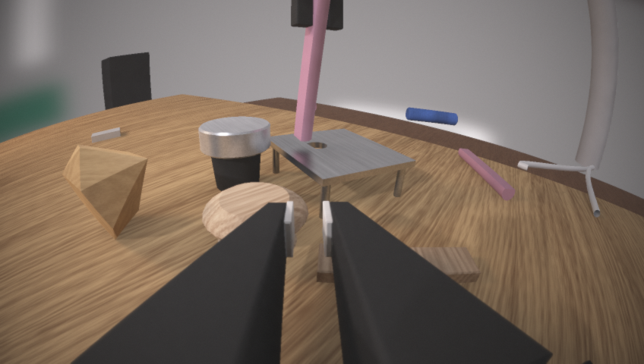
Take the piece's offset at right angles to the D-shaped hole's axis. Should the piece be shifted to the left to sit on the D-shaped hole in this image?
No

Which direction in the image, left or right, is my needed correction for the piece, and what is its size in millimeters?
Right, 9 mm

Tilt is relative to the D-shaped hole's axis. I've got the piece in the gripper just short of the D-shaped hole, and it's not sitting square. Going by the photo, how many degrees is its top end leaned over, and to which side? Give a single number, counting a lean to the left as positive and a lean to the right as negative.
-4.1°

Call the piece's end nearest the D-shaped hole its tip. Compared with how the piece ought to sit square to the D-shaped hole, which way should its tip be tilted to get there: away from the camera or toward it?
Toward it
